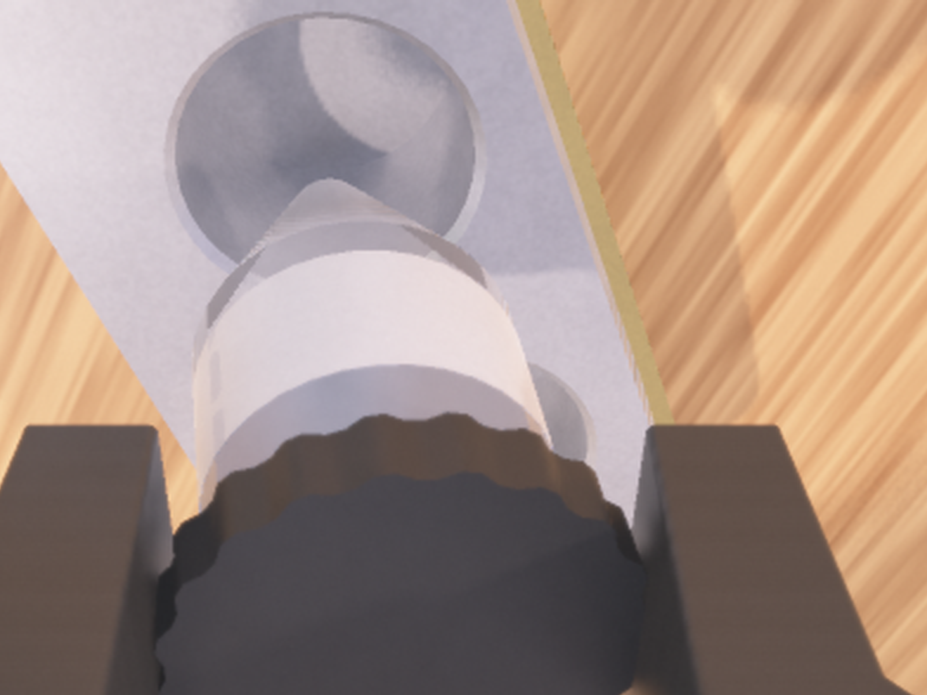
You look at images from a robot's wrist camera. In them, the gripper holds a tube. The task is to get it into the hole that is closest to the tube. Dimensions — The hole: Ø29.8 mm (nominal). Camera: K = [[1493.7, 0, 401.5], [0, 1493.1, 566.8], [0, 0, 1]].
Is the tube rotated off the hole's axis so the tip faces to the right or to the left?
Left

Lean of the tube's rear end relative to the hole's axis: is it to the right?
Yes

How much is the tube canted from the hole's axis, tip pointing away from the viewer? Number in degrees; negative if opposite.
0.0

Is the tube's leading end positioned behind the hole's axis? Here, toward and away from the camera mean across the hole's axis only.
Yes

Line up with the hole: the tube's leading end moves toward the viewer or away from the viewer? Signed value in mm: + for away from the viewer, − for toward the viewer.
-0.8

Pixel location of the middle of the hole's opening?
[326, 168]

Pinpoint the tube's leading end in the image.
[328, 210]

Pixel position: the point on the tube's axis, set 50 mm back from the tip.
[392, 572]

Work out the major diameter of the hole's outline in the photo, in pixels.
301 px

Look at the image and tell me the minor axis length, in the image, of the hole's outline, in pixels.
271 px

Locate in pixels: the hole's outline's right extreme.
[476, 163]

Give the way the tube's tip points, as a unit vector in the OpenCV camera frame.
[-0.13, -0.69, 0.71]

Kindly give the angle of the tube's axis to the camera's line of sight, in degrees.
31.1 deg

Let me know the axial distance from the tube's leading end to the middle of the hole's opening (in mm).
6.5 mm

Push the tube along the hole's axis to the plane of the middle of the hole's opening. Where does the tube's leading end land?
[326, 176]

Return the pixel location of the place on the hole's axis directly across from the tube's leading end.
[327, 203]
